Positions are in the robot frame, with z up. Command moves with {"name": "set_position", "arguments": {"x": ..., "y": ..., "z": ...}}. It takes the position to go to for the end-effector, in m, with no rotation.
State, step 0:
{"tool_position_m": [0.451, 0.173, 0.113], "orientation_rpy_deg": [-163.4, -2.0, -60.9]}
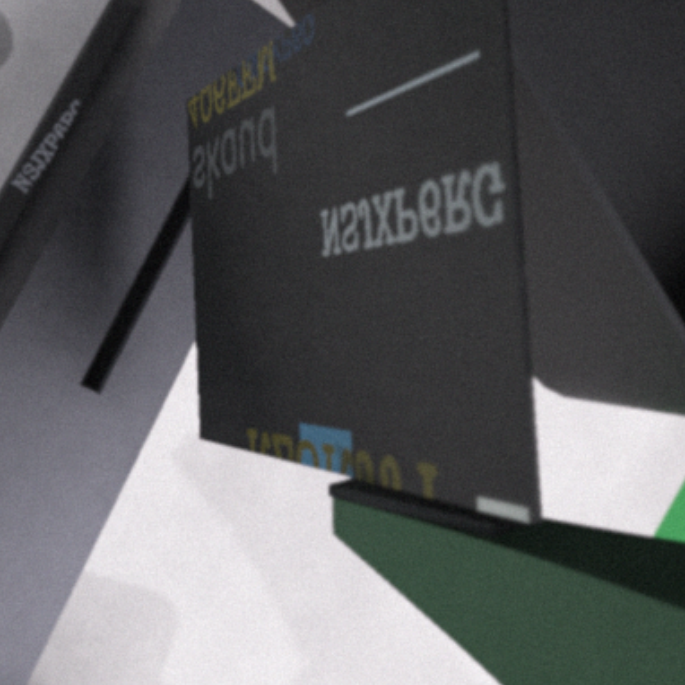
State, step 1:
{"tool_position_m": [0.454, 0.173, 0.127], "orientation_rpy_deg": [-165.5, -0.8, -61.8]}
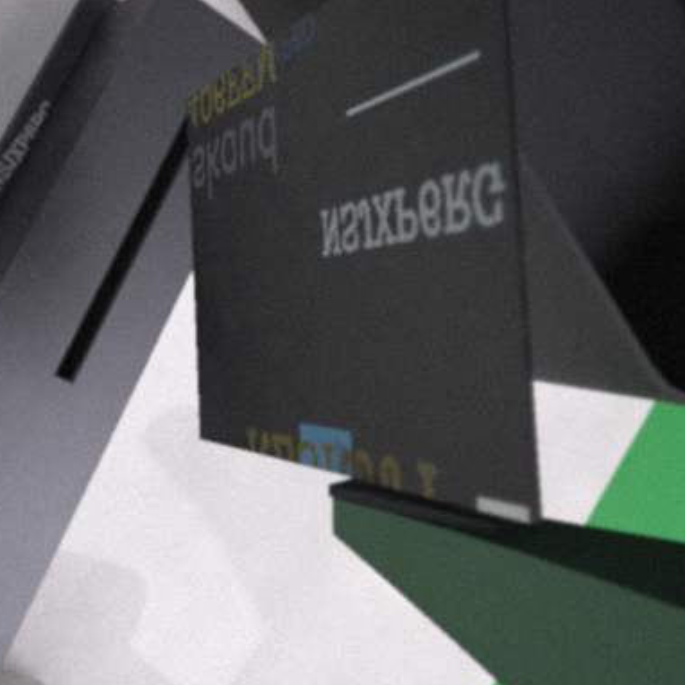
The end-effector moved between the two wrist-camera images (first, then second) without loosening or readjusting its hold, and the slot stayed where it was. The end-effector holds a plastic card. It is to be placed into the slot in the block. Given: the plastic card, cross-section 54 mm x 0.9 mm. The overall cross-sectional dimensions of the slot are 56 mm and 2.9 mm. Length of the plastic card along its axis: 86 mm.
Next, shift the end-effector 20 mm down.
{"name": "set_position", "arguments": {"x": 0.454, "y": 0.173, "z": 0.107}}
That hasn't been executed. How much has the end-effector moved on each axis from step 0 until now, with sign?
[0.003, 0.000, 0.014]
